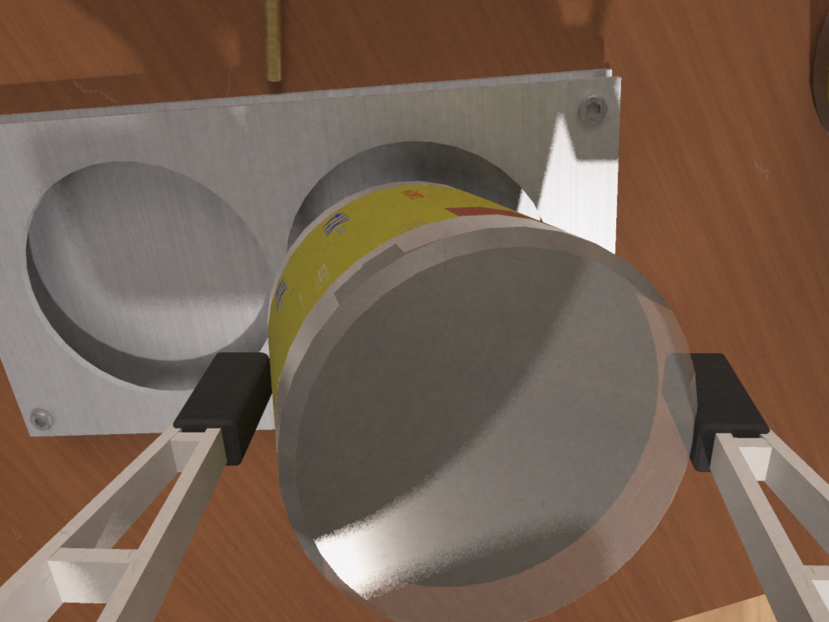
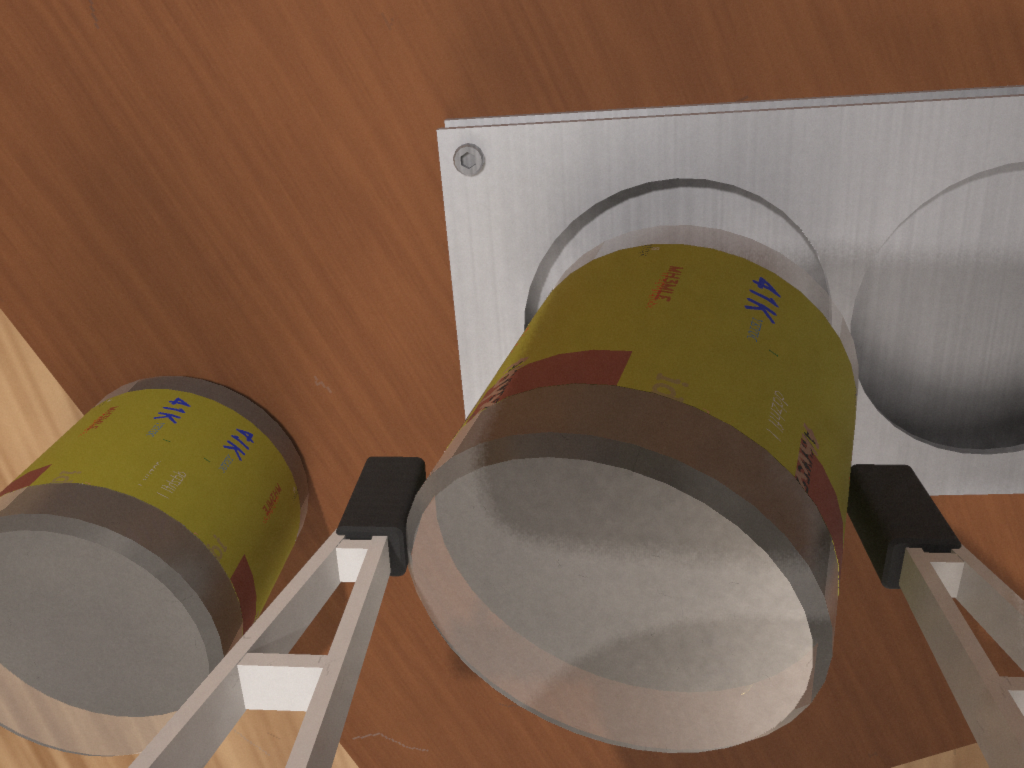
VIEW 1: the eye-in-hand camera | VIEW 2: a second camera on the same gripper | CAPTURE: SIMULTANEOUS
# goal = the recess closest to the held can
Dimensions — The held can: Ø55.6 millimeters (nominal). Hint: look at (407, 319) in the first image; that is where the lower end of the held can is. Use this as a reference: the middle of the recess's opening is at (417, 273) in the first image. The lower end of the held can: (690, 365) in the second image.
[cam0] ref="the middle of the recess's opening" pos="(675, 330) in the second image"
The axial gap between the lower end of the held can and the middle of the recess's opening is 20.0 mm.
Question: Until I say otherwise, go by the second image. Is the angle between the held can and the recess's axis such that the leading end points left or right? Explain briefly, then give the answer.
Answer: Leading end at (690, 365)
50 mm back along its center line: (617, 567)
If it were straight, that would be at (735, 528)
The difference has a component of 126.1 px left
At about 7.76 px/mm, that's 126.1 / 7.76 = 16.2 mm
Its back end leans asin(16.2 / 50) = 19° that way, so its leading end points right
=> right

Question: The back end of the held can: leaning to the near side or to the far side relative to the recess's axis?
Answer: far side

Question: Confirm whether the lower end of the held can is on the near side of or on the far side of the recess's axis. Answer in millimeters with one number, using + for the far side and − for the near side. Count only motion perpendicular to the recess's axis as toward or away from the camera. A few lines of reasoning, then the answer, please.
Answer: The second image: leading end at (690, 365), recess at (675, 330)
The first image: leading end at (407, 319), recess at (417, 273)
Let g be the gap along the axis, d the offset away from the second image's camera, and s the offset to the right in the second image
s ≈ 1.0 mm
In the second image it looks 6.7 mm out along the axis: 0.39 g + 0.92 d - 0.01 s = 6.7
In the first image it looks 9.4 mm out along the axis: 0.41 g - 0.81 d + 0.42 s = 9.4
Solving: g = 19.8 mm, d = -1.1 mm
=> -1.1

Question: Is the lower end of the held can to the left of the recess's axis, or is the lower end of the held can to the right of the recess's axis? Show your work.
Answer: Leading end at (690, 365), recess at (675, 330)
Gap along the axis ≈ 20.0 mm
Pushed straight in, it lands at (679, 323)
Its miss has a component of 5.3 px right
Scale that way ≈ 5.18 px/mm
Offset = 5.3 / 5.18 = 1.0 mm
=> right
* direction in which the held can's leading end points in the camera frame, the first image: [-0.22, -0.25, 0.94]
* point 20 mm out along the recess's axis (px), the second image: (686, 372)
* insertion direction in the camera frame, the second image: [0.07, -0.42, 0.91]
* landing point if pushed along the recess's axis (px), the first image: (415, 279)
